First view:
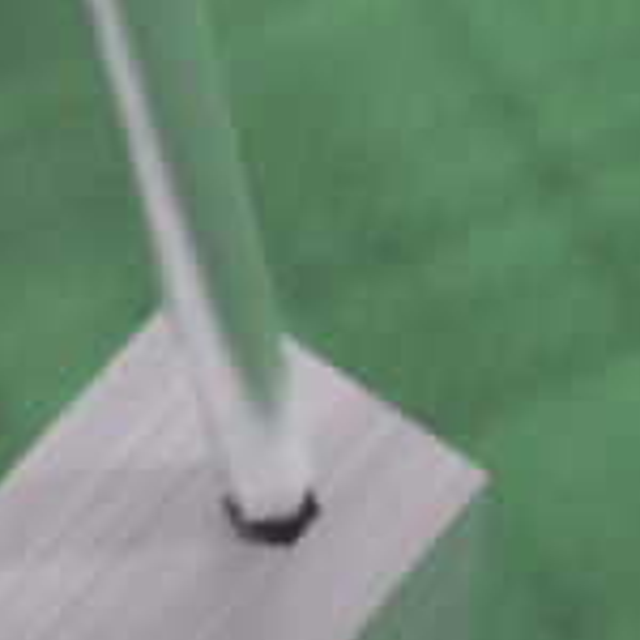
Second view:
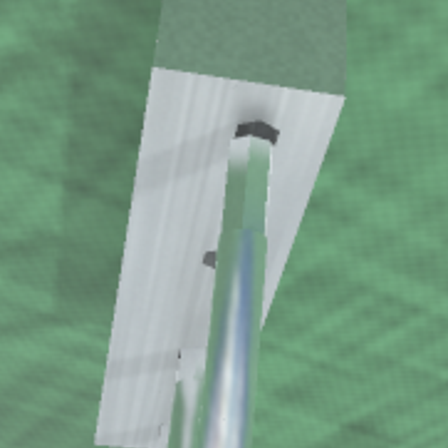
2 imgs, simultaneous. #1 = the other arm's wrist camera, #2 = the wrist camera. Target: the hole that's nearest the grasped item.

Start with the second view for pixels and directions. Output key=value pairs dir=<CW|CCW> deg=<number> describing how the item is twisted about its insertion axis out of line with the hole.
dir=CCW deg=11
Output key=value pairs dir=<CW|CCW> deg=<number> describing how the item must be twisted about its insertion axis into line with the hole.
dir=CW deg=11
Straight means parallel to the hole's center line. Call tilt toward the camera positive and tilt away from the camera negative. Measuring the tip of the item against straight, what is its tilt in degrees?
+10°
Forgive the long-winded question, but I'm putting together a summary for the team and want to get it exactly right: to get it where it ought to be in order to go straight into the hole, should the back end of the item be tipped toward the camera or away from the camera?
Toward
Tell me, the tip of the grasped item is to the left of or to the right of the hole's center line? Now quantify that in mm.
0 mm
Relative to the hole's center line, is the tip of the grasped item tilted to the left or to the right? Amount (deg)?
right, 1°
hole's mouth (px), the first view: (271, 505)
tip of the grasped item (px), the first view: (267, 481)
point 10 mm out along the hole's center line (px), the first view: (272, 404)
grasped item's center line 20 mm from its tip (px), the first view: (224, 323)
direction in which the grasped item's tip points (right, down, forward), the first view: [0.13, 0.47, 0.87]
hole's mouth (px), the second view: (256, 135)
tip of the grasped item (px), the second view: (251, 144)
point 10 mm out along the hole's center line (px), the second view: (250, 219)
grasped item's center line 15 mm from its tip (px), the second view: (238, 289)
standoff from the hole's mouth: 1 mm
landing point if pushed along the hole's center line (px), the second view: (252, 132)
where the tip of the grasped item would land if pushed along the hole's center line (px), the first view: (267, 495)
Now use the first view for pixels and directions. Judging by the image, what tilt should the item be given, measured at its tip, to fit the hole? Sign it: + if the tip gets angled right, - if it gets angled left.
-6°
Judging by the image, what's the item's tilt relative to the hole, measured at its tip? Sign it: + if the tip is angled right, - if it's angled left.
6°
